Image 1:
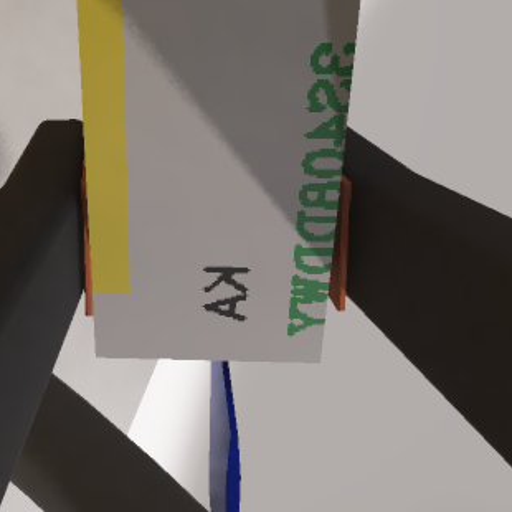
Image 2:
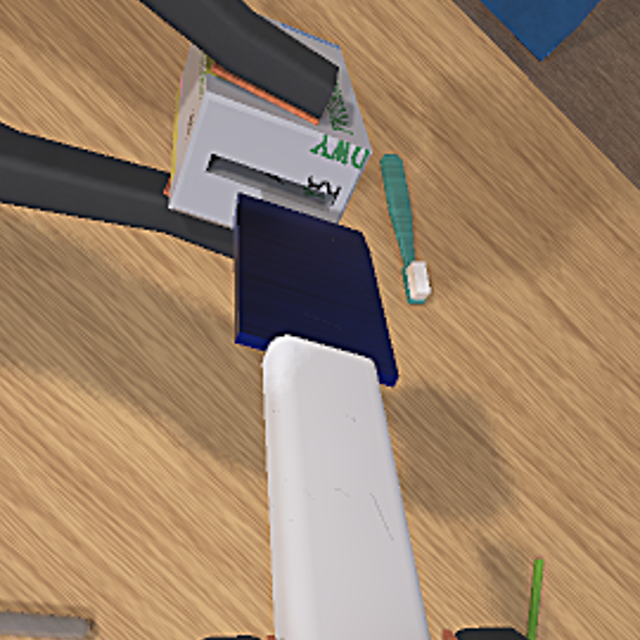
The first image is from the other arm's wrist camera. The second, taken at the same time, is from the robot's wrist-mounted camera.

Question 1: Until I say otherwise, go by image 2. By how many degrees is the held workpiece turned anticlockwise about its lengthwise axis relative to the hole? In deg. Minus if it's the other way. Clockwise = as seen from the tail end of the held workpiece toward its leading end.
+1.3

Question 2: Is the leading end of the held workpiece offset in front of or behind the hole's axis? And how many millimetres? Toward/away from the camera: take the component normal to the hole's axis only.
3.8 mm in front

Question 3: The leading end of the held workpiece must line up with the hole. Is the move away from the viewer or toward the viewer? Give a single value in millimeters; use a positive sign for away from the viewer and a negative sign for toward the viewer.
+3.8

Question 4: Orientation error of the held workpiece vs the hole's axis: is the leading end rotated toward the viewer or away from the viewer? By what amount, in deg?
1.1° away

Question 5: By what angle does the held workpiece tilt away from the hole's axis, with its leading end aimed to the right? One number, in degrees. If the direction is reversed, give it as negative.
+0.9

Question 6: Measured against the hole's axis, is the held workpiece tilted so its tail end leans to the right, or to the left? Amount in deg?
0.9° left
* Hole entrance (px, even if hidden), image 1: x=193, y=257
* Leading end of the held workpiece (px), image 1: x=225, y=361
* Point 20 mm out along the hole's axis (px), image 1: x=191, y=357
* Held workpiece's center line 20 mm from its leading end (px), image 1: x=222, y=448
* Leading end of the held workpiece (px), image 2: x=300, y=214
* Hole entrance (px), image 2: x=271, y=184
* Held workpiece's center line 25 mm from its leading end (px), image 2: x=308, y=279
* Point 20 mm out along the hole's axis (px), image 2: x=276, y=228
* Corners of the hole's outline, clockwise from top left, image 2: x=211, y=153, x=335, y=196, x=327, y=212, x=205, y=171
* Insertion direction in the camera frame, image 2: [-0.03, -0.72, 0.70]
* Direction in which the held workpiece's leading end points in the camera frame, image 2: [-0.01, -0.71, 0.71]
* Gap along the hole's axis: 23.4 mm
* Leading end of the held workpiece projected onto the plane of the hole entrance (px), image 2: x=292, y=163
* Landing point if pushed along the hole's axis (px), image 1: x=229, y=246

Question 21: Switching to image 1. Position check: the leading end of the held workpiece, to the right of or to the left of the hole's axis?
Right

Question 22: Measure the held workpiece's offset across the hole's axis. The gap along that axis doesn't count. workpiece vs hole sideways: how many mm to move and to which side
5.5 mm, left
